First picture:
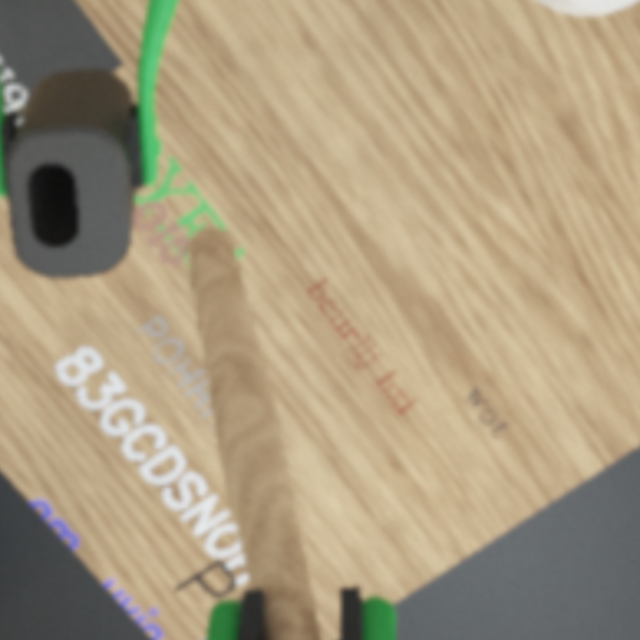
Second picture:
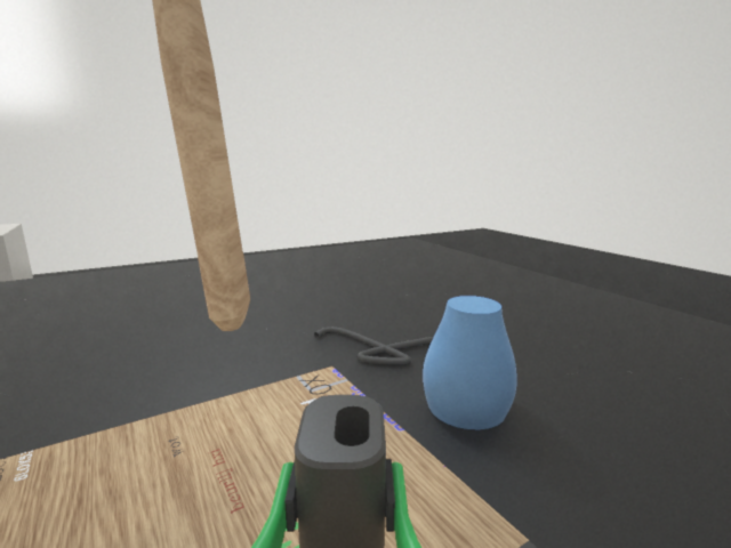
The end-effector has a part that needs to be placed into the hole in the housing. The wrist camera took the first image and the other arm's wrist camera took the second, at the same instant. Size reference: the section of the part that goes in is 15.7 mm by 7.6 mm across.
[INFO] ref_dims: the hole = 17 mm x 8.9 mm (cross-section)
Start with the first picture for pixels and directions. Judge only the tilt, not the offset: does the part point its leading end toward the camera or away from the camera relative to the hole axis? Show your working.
If it were straight, the part would be seen about 25° from end-on
It's seen about 23° from end-on
Its rear end leans 25 - 23 = 2° toward the camera, so its leading end points away from the camera
Final answer: Away

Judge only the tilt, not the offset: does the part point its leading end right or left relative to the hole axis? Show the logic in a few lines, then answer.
Leading end at (211, 261)
50 mm back along its center line: (244, 415)
If it were straight, that would be at (219, 432)
The difference has a component of 22.9 px right
At about 7.86 px/mm, that's 22.9 / 7.86 = 2.9 mm
Its rear end leans asin(2.9 / 50) = 3° that way, so its leading end points left
Final answer: Left

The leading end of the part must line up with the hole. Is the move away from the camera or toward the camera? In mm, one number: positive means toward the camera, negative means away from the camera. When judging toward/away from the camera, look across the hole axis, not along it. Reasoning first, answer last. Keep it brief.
The first picture: leading end at (211, 261), hole at (53, 205)
The second picture: leading end at (233, 323), hole at (352, 424)
Let g be the gap along the axis, d the offset away from the first picture's camera, and s the offset to the right in the first picture
s ≈ 28.1 mm
In the first picture it looks 3.2 mm out along the axis: 0.4 g + 0.91 d - 0.14 s = 3.2
In the second picture it looks 23.7 mm out along the axis: 0.82 g + 0.56 d + 0.12 s = 23.7
Solving: g = 27.8 mm, d = -4.4 mm
Final answer: -4.4

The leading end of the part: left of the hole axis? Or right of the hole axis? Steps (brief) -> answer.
Leading end at (211, 261), hole at (53, 205)
Gap along the axis ≈ 27.7 mm
Pushed straight in, it lands at (208, 197)
Its miss has a component of 152.7 px right
Scale that way ≈ 5.43 px/mm
Offset = 152.7 / 5.43 = 28.1 mm
Final answer: Right
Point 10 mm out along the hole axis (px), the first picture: (47, 227)
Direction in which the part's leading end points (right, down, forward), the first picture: [-0.19, -0.22, 0.96]
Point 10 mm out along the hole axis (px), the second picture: (352, 389)
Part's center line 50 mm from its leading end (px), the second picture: (195, 100)
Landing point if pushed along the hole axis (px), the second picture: (242, 423)

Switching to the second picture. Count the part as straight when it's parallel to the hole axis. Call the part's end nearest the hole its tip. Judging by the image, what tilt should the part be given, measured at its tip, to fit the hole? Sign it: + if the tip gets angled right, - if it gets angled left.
-4°

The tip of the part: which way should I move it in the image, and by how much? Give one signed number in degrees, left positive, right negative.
4°

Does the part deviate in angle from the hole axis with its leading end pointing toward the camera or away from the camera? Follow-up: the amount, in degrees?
Away, 1 degree

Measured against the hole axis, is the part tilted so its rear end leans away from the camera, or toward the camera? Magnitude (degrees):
Toward, 1 degree
